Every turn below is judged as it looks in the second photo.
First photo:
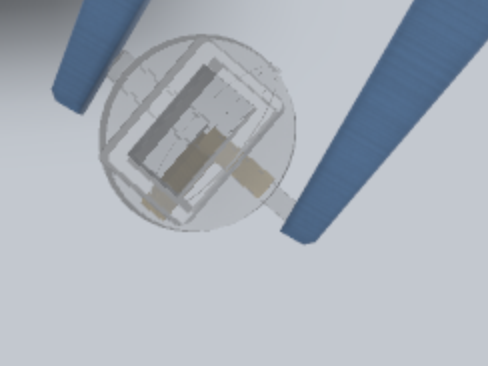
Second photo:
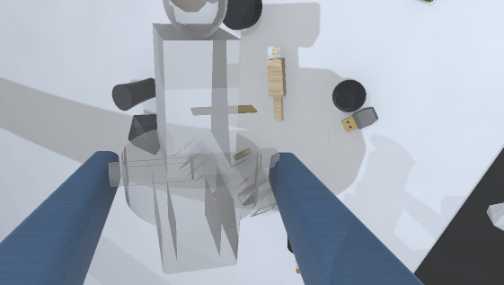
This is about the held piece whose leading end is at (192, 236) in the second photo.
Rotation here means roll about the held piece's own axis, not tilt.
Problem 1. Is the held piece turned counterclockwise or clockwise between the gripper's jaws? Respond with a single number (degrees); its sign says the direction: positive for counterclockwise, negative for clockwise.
10

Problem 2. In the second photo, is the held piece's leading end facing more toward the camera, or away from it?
away
